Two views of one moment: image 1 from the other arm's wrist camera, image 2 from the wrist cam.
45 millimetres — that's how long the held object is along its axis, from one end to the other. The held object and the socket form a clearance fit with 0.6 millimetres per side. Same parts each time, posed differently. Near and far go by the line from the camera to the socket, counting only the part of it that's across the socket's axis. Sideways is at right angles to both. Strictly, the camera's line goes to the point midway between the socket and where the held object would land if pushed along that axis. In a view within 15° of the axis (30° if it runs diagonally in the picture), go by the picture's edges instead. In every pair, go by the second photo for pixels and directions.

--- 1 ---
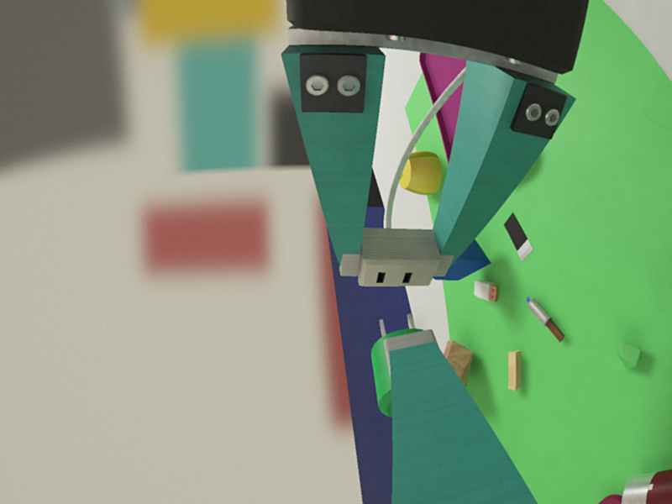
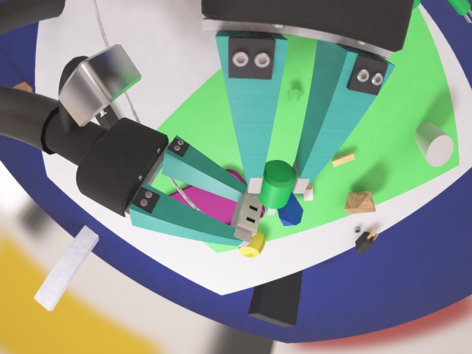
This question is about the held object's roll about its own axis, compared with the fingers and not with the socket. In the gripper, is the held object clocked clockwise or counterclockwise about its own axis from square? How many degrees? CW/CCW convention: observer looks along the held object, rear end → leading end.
0°

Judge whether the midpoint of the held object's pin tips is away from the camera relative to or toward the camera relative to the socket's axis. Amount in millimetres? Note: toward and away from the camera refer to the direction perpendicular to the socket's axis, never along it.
away, 3.4 mm

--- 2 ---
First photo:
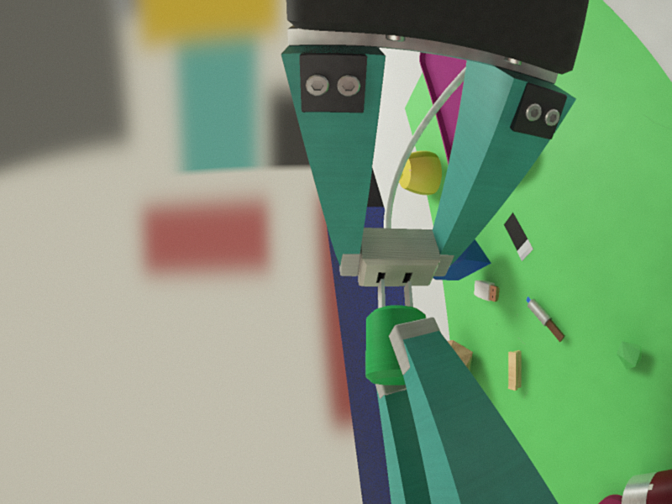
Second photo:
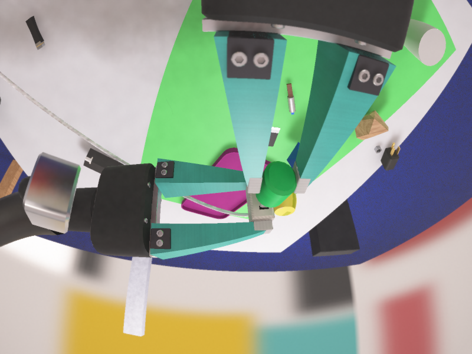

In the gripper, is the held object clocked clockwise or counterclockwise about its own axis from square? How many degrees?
0°

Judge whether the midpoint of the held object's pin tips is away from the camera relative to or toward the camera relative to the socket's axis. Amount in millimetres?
toward, 0.5 mm
